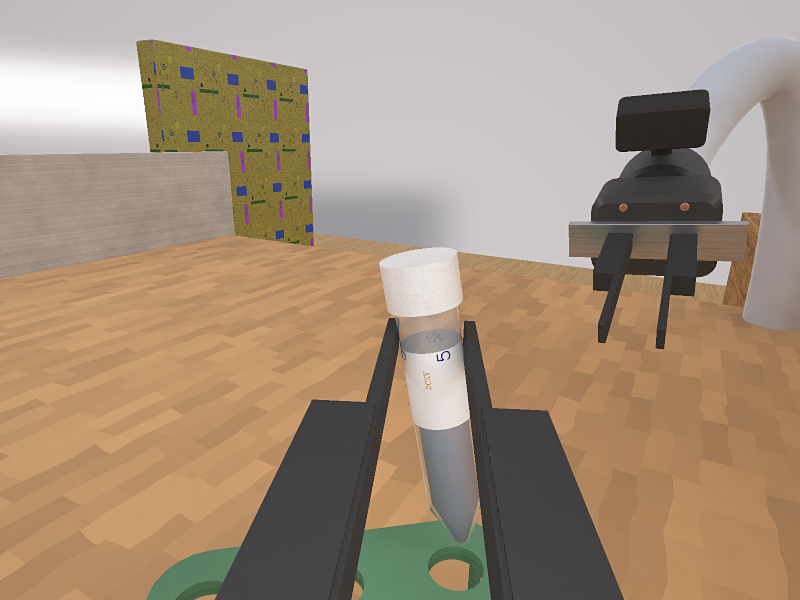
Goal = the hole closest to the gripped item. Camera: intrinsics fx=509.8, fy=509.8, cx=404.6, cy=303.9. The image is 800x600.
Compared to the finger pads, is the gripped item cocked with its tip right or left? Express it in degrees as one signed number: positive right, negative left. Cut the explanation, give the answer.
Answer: +10
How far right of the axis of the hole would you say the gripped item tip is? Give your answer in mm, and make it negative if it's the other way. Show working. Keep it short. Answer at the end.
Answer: Tip at (461,540), hole at (455,567)
Gap along the axis ≈ 10.2 mm
Pushed straight in, it lands at (460,563)
Its miss has a component of 4.2 px right
Scale that way ≈ 2.83 px/mm
Offset = 4.2 / 2.83 = 1.5 mm
=> +1.5
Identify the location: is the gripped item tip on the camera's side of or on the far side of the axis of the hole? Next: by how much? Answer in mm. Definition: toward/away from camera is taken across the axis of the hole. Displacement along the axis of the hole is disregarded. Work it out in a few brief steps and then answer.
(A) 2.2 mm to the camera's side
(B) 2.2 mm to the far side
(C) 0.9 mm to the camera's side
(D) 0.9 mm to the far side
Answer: Tip at (461,540), hole at (455,567)
Gap along the axis ≈ 10.2 mm
Pushed straight in, it lands at (460,563)
Its miss has a component of 4.9 px away from the camera
Scale that way ≈ 2.2 px/mm
Offset = 4.9 / 2.2 = 2.2 mm
=> B
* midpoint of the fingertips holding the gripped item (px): (431,334)
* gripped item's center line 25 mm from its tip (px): (452,480)
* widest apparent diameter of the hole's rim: 56 px
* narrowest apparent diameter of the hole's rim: 44 px
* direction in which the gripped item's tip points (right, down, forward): [0.16, 0.94, 0.30]
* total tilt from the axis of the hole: 10 degrees
